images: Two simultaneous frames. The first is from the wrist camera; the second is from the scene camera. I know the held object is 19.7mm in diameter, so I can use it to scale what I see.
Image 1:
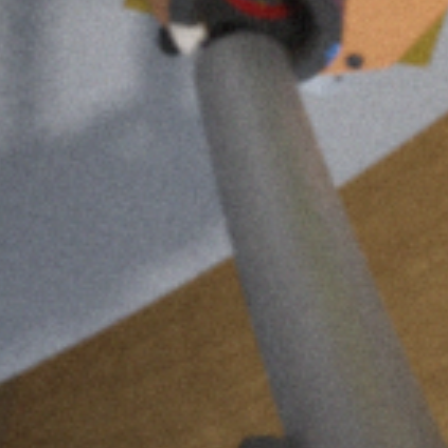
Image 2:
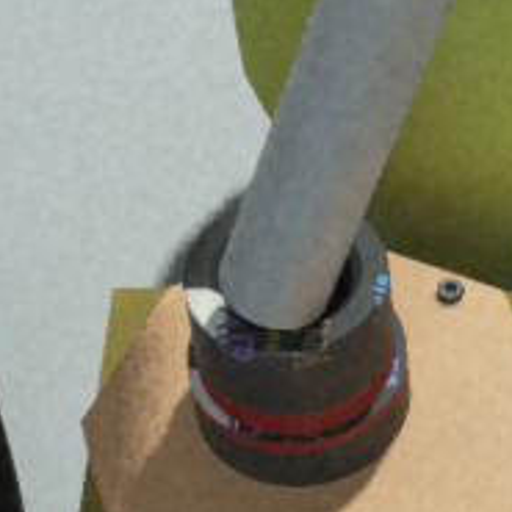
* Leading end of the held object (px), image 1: (240, 70)
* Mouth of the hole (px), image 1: (254, 26)
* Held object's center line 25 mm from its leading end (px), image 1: (266, 158)
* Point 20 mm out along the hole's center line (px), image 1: (238, 93)
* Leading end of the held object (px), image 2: (273, 285)
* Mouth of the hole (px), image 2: (285, 271)
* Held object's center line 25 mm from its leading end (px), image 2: (310, 190)
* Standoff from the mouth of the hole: 0.57 cm
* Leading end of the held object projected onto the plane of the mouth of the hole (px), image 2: (276, 305)
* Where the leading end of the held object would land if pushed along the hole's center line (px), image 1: (244, 52)
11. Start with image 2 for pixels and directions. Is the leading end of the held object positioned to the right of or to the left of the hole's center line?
Left
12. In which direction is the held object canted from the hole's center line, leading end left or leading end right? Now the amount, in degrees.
19 deg left
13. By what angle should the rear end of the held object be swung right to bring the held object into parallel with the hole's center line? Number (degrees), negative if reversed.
-19
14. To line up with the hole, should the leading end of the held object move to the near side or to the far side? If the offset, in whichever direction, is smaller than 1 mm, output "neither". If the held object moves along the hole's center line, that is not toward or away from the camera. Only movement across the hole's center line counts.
Far side
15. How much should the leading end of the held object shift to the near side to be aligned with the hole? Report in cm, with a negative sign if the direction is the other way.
-0.73
